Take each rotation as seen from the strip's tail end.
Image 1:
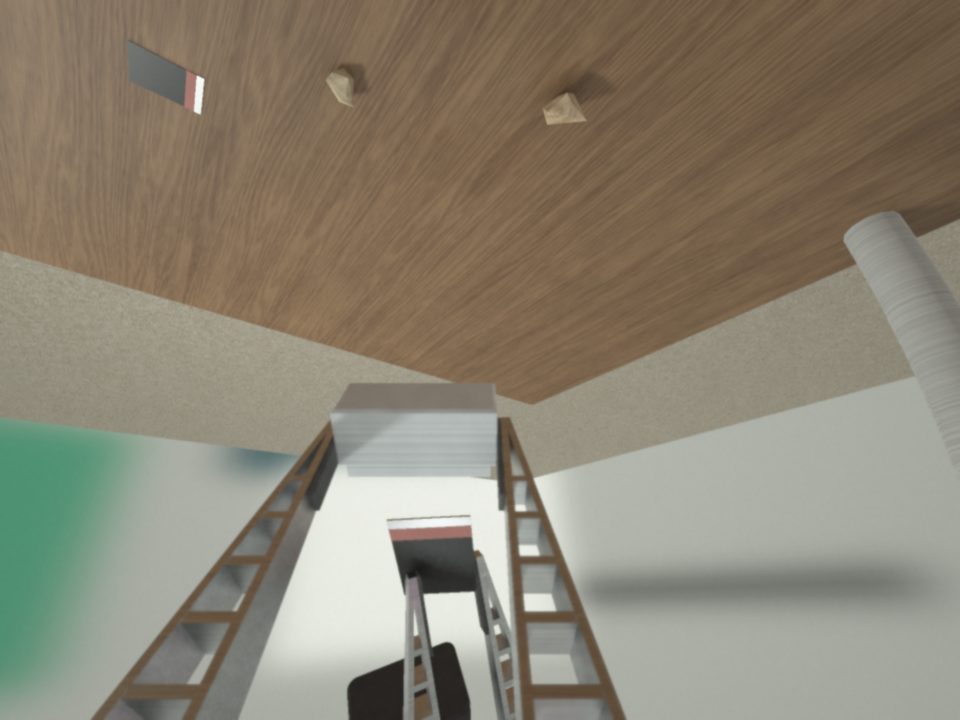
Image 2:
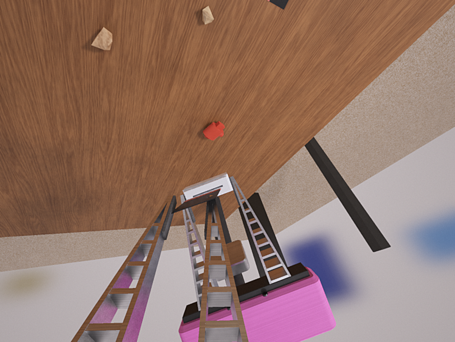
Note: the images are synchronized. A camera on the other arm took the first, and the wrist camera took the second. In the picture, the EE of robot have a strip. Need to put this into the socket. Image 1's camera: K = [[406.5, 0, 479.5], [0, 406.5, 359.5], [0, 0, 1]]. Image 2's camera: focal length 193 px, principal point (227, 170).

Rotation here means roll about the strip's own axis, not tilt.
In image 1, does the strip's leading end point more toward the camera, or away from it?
Toward

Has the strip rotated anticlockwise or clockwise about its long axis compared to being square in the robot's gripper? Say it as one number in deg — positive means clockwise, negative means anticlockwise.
-20

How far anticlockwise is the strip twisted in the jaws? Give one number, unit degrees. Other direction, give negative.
+20
